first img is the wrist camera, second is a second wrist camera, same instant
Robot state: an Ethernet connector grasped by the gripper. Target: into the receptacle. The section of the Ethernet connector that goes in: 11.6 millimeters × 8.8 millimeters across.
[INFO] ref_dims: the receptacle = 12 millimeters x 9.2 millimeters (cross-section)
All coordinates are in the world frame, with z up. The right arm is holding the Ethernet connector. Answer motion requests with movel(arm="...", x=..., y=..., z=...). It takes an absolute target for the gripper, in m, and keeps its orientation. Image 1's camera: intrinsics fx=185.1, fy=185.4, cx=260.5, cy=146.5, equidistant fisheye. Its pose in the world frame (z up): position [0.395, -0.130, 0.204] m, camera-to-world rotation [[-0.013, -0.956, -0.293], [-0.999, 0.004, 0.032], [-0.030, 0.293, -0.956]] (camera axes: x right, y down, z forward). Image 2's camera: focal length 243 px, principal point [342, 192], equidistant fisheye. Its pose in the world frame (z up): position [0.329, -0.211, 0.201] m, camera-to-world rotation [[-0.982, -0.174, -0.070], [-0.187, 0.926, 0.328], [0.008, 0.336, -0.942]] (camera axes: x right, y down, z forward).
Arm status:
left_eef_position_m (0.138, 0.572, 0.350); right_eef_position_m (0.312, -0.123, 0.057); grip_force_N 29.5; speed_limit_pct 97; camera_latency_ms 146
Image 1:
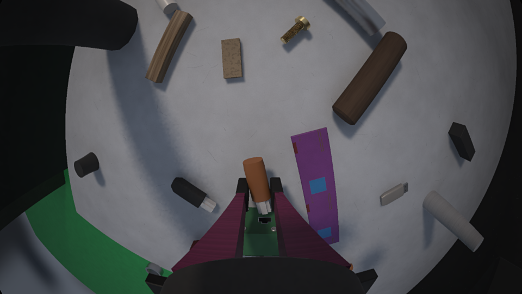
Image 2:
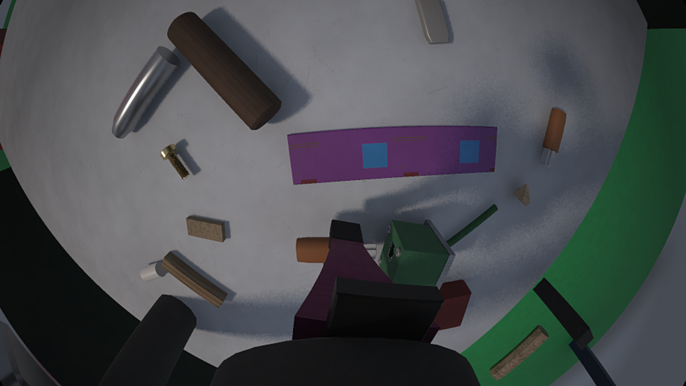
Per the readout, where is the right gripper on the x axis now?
0.312
